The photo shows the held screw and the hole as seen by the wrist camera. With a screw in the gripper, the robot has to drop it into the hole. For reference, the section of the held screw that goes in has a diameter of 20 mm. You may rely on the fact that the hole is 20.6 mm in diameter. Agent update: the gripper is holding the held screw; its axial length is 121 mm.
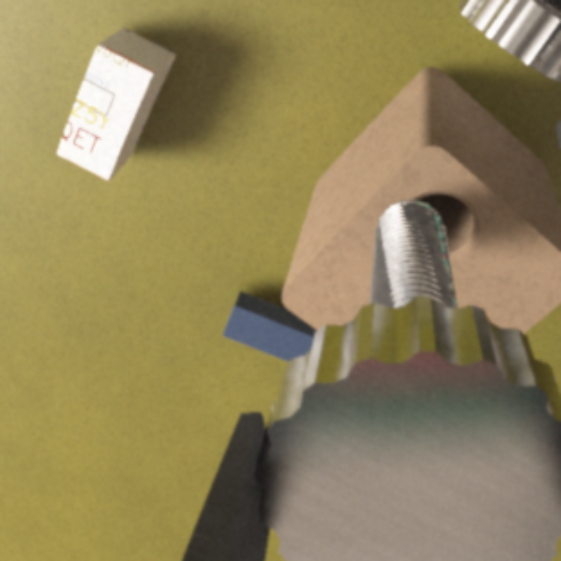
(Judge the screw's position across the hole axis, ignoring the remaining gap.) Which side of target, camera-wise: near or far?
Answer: Near.

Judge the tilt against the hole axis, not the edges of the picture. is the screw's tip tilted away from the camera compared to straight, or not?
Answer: yes

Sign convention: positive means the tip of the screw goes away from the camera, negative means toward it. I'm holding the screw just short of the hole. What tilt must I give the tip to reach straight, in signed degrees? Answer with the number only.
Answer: -10

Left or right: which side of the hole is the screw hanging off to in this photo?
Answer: left

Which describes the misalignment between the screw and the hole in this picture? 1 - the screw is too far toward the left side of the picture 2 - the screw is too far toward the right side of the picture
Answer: 1

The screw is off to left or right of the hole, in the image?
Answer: Left

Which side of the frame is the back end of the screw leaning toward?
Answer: Right

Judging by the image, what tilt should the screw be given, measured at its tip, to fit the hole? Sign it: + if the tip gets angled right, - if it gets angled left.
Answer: 2°

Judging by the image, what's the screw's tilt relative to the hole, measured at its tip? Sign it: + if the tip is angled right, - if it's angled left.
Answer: -2°
